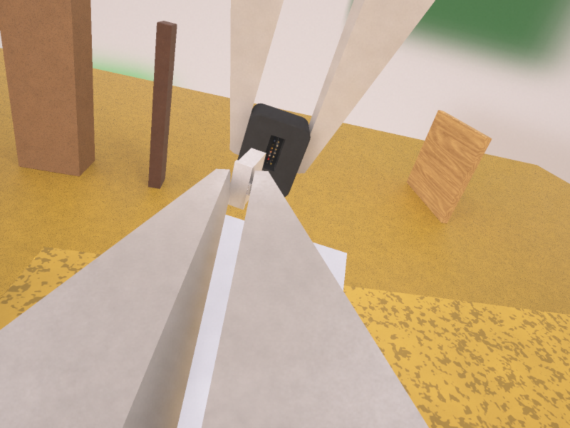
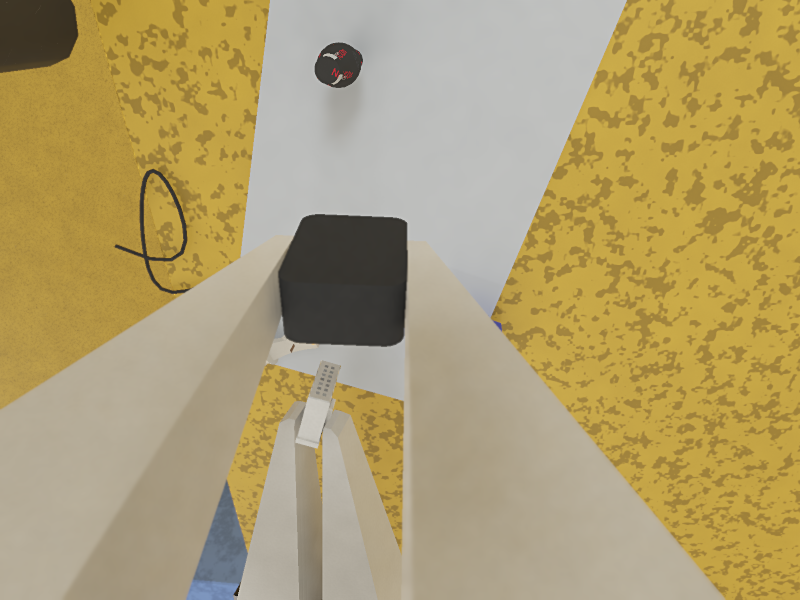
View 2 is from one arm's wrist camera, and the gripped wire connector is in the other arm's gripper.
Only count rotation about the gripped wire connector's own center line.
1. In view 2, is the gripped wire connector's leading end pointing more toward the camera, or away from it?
toward
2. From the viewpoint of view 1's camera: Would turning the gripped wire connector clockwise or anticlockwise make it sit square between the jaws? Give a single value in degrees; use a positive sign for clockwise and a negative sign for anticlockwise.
-11.9
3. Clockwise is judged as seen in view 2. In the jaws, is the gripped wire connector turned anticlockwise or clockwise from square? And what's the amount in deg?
anticlockwise, 11.9°
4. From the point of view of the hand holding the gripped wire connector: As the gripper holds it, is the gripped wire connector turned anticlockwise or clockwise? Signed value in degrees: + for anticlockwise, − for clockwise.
-11.9
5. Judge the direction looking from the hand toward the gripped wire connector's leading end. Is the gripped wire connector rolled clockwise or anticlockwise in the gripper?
clockwise
